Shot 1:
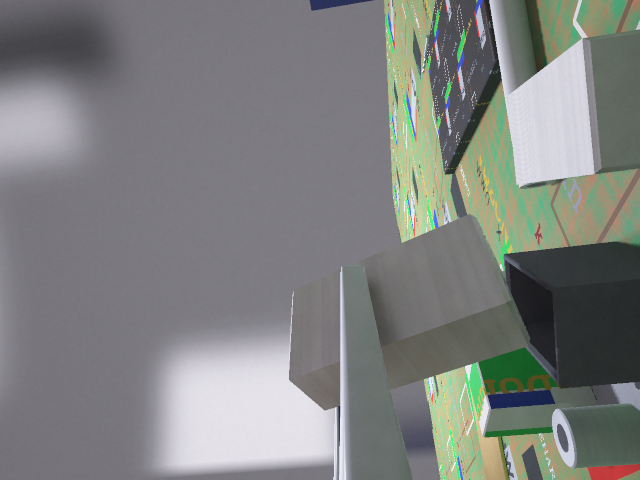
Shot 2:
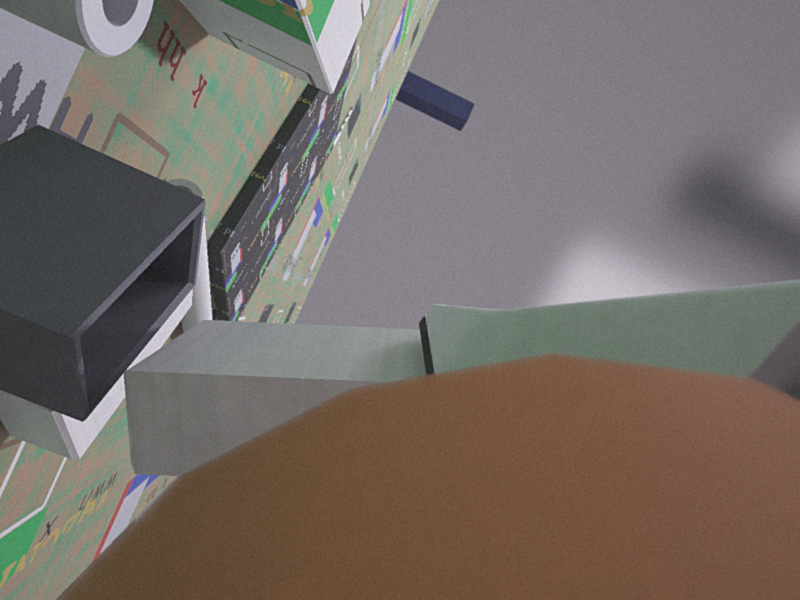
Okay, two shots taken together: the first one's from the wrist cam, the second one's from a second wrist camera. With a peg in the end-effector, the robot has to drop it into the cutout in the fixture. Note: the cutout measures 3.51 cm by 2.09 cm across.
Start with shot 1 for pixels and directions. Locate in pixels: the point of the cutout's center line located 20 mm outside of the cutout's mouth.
[456, 319]
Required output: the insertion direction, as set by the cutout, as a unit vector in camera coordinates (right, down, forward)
[0.99, -0.12, -0.10]
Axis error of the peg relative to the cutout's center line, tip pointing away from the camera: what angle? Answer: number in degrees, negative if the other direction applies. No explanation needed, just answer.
-17
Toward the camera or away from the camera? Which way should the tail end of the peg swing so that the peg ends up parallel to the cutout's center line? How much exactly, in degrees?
17° toward
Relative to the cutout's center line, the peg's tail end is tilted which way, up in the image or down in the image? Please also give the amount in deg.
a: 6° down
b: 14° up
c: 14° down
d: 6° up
c
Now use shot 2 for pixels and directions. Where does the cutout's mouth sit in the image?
[149, 304]
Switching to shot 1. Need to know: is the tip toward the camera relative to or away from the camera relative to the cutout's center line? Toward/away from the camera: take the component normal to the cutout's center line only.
Toward
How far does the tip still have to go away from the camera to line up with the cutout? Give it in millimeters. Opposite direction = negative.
+10.7
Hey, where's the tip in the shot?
[501, 274]
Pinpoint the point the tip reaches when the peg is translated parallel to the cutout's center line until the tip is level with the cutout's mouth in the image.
[533, 270]
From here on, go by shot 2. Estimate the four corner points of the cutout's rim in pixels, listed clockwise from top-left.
[199, 215], [192, 284], [92, 405], [84, 336]
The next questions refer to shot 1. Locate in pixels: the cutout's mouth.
[527, 312]
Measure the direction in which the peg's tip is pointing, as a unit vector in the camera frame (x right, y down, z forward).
[0.86, -0.40, -0.33]
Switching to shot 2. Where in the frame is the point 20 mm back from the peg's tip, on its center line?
[266, 390]
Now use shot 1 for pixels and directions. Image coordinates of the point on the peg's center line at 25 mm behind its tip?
[415, 306]
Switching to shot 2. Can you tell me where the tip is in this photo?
[168, 386]
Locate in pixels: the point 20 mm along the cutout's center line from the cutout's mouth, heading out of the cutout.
[247, 346]
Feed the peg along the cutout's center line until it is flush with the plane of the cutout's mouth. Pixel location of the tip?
[129, 370]
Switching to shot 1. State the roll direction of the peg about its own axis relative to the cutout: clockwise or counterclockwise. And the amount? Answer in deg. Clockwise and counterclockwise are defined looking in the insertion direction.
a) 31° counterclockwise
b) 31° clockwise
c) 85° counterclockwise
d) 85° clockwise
b
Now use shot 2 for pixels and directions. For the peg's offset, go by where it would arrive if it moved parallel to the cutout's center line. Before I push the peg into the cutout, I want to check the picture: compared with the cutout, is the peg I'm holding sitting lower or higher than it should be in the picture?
lower
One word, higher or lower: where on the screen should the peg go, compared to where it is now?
higher
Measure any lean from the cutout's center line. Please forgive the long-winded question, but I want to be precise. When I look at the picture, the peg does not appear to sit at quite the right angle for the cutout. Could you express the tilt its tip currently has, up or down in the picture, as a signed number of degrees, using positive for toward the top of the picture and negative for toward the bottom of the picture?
-19°
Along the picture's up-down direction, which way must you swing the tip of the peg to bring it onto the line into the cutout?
Upward
